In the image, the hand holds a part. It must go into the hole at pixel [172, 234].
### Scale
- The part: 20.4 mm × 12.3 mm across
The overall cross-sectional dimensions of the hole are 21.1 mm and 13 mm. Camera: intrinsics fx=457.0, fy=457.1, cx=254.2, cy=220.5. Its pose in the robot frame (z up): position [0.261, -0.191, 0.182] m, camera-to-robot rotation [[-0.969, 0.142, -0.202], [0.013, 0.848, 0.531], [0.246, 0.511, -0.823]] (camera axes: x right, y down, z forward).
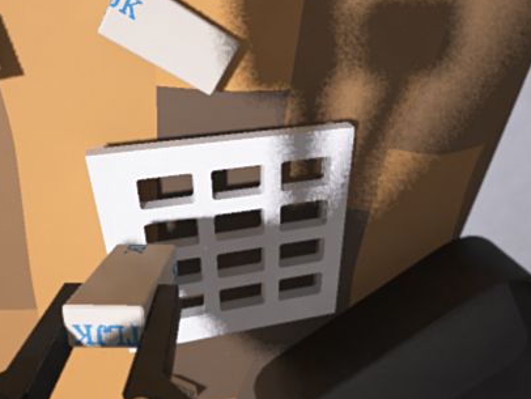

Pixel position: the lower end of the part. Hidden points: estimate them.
[147, 260]
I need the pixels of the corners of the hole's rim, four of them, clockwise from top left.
[142, 224], [197, 217], [200, 244], [147, 252]
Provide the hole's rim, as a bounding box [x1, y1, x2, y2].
[142, 217, 200, 252]
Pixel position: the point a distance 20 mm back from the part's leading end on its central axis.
[129, 288]
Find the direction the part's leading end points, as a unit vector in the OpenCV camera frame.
[0.04, -0.33, 0.94]
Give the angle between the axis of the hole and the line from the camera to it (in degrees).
33.0
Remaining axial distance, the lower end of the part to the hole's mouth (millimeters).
25.1 mm
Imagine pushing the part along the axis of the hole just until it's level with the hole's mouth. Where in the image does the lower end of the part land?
[143, 222]
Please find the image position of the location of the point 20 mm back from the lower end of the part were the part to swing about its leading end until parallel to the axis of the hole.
[150, 299]
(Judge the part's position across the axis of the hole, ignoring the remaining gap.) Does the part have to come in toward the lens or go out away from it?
out
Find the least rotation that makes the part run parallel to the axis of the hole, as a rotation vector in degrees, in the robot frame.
[-13, -16, 0]
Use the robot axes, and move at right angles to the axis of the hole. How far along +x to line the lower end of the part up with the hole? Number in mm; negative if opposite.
-10.0
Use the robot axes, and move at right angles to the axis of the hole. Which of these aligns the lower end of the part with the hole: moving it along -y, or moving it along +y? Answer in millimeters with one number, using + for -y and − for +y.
-7.5
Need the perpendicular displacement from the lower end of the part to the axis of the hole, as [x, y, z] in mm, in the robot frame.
[-10.0, 7.5, 0.0]
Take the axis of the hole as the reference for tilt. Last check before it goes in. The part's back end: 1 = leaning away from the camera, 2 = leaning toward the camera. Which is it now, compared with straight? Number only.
2
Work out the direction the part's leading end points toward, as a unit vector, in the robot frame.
[-0.28, 0.22, -0.93]
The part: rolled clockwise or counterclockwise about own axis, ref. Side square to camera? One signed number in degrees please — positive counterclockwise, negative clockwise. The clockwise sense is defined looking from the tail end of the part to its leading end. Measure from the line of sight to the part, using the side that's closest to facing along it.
33.6
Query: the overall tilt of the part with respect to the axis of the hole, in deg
20.8
